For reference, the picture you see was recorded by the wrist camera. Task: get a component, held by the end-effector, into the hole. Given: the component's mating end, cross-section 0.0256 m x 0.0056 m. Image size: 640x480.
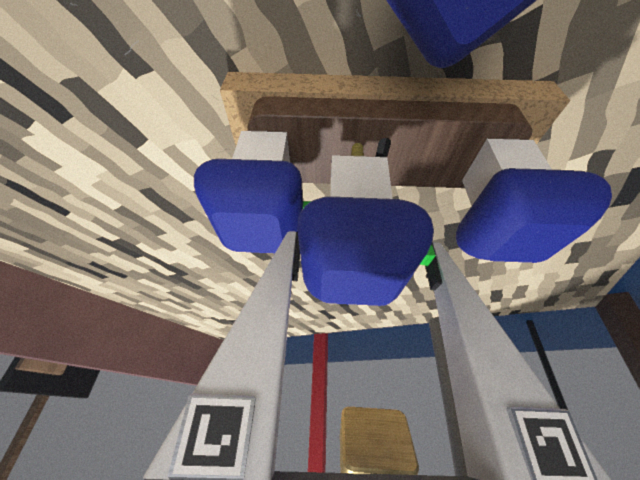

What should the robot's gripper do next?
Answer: Move the component 14.0 mm right and 13.4 mm away from the camera. Then push it straight in.
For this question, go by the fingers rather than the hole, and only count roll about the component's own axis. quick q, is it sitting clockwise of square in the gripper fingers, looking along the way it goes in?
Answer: no
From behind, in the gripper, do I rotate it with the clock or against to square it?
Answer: with
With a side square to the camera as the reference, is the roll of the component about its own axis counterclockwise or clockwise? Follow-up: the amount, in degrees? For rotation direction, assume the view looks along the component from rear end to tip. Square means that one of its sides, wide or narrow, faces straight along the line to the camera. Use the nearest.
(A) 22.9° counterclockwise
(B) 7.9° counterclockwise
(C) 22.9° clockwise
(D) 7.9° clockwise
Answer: D
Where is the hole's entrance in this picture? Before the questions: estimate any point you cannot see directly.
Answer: (381, 158)
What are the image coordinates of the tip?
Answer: (355, 162)
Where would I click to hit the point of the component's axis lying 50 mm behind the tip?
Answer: (357, 245)
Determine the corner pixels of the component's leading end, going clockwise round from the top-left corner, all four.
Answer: (352, 143), (363, 143), (357, 179), (347, 179)
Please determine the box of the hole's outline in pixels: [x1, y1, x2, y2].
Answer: [372, 138, 390, 175]
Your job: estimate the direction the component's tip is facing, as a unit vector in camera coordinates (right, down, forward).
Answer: [0.05, -0.84, 0.54]
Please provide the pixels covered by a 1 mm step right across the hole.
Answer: 1.8
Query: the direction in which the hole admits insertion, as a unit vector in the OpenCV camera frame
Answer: [0.04, -0.83, 0.56]
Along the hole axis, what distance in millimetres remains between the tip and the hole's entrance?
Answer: 16.5 mm
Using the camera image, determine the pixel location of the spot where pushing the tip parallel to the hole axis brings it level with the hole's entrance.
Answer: (354, 142)
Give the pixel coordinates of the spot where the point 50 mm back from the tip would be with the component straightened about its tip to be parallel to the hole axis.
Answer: (359, 244)
